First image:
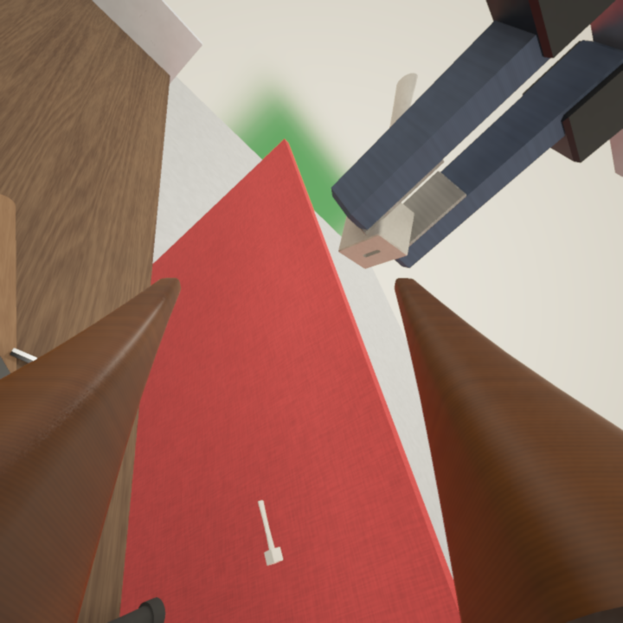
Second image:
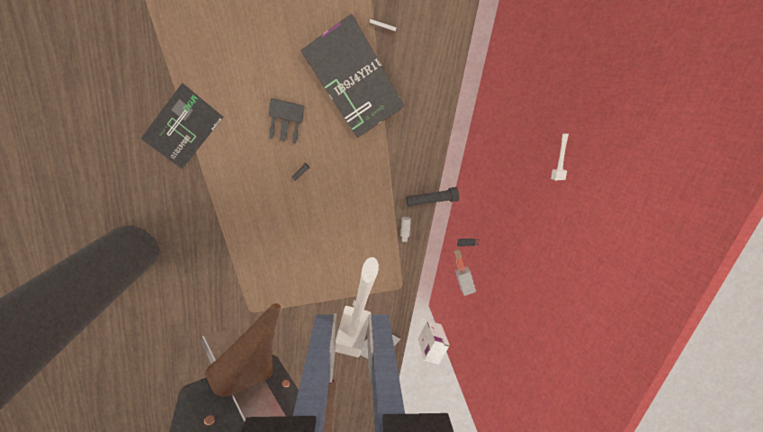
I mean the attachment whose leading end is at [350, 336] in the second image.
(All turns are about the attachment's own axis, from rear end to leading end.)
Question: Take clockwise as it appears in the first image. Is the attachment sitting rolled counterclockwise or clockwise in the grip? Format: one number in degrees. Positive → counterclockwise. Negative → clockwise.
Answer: 13
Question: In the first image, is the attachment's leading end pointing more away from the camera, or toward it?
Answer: Toward
